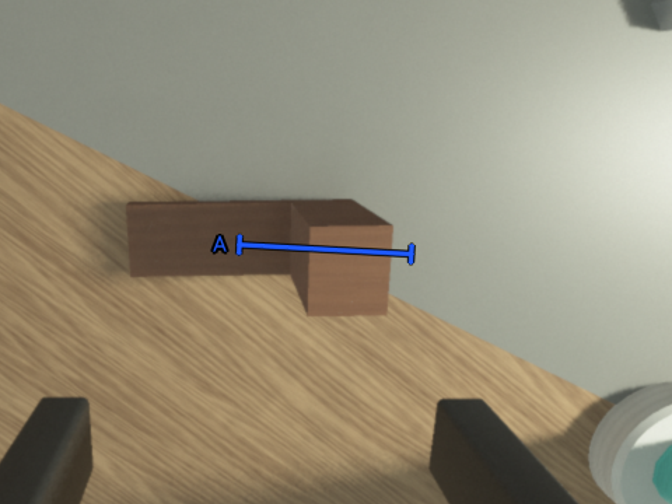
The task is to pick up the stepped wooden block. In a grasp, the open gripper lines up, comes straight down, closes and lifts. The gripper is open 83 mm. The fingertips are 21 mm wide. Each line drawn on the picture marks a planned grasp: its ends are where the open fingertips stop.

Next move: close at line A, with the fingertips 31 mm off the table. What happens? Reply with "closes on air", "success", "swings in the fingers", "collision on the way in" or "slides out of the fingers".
success
